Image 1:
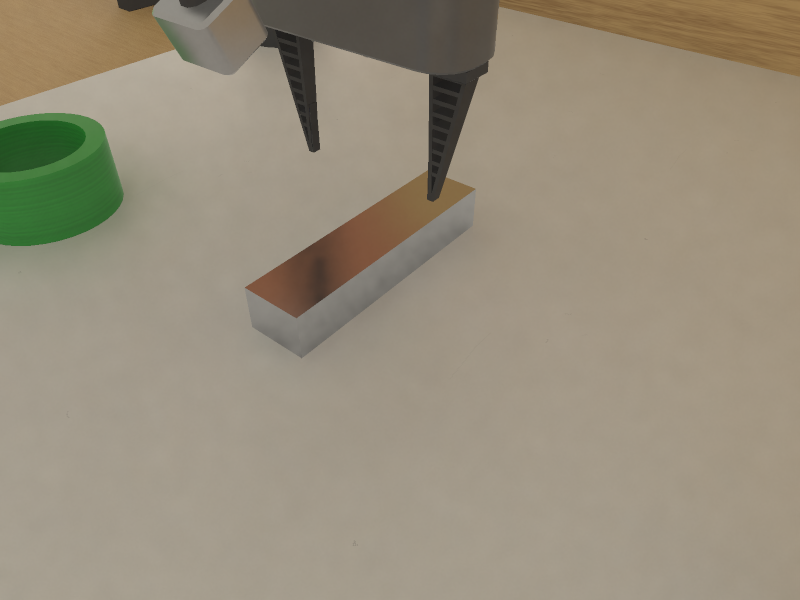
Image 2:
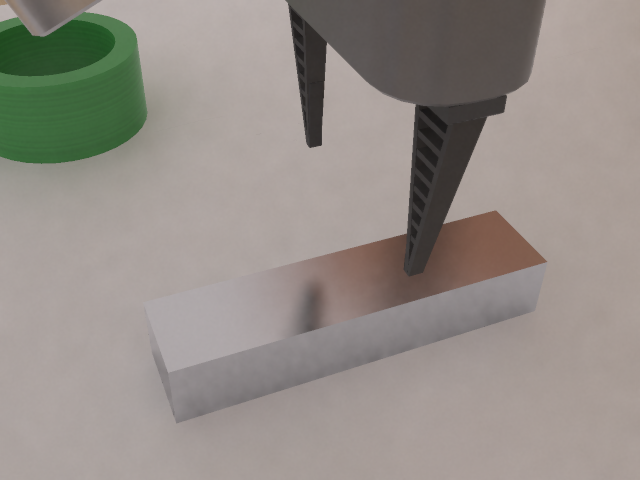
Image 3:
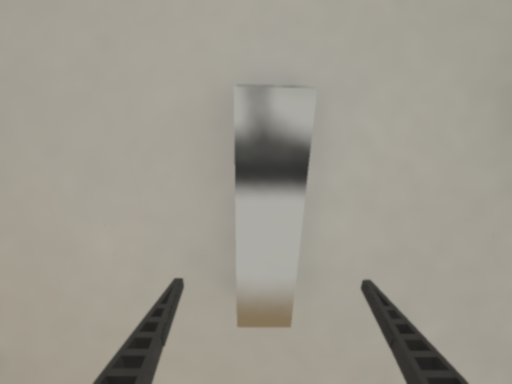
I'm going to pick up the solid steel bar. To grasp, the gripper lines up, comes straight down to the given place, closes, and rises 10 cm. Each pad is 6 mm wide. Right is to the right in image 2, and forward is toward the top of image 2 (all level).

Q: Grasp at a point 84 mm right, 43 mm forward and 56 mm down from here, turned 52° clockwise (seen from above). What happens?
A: A finger hits the solid steel bar on the way in.
